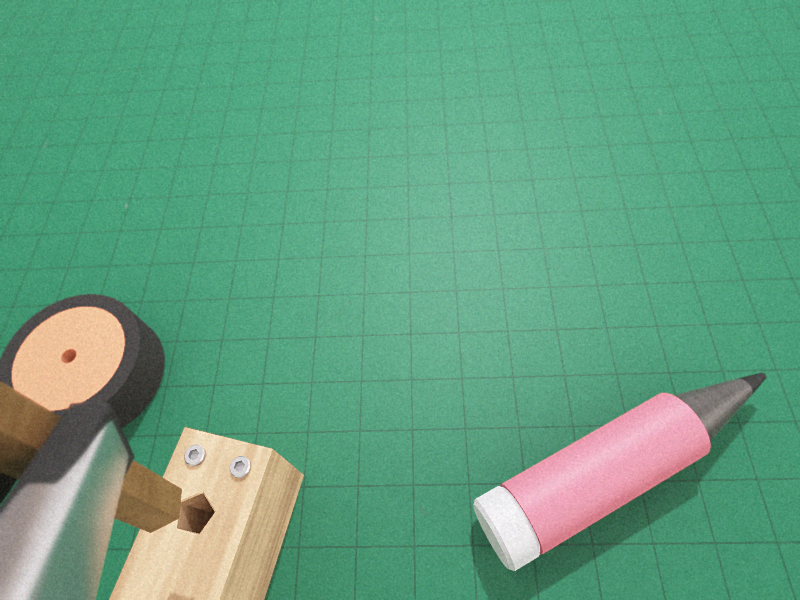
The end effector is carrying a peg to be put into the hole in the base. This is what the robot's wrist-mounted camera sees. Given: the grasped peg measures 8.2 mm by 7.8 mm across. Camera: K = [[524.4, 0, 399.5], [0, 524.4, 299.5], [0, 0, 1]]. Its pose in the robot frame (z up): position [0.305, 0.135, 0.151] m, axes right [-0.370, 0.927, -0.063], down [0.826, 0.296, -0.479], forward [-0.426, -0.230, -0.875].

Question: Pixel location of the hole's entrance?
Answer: [194, 513]
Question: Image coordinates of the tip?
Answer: [161, 507]
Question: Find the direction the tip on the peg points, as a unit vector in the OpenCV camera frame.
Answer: [0.13, 0.57, 0.81]
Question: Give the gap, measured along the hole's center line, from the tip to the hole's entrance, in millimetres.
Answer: 23
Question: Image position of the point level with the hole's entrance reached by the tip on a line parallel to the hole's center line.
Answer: [210, 521]
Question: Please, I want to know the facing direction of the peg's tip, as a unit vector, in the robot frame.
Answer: [0.08, 0.10, -0.99]
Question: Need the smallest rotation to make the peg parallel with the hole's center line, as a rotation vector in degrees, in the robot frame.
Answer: [-6, 4, 0]
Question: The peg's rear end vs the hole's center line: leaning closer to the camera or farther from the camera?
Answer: farther
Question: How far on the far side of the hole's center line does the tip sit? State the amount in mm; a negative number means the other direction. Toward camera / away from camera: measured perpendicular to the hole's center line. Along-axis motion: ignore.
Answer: -4
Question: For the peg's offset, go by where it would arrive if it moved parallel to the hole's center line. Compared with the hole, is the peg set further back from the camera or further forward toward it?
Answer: Further forward
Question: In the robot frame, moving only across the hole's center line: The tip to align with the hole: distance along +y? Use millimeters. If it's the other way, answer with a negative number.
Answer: -4
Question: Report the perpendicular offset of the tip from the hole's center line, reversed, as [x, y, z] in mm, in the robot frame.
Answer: [0.0, -4.3, 0.0]
